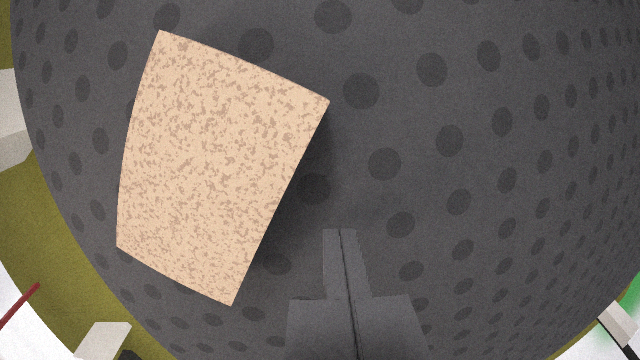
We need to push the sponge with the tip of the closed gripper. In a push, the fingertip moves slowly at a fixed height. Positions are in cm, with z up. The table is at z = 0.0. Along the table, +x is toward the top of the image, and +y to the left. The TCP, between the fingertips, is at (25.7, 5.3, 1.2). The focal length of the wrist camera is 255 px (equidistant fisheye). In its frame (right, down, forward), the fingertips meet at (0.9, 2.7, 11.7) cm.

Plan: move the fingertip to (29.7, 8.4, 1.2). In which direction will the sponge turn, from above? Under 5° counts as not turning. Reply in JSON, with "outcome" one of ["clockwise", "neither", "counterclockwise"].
{"outcome": "counterclockwise"}
